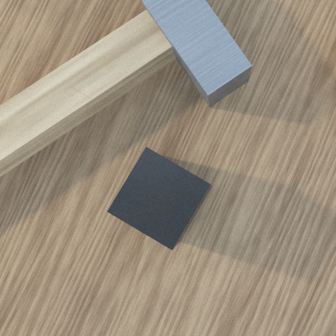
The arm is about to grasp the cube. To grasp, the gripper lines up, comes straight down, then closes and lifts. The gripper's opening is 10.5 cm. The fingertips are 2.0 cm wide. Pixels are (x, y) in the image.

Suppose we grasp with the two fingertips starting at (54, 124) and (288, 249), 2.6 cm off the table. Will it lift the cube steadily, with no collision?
Yes
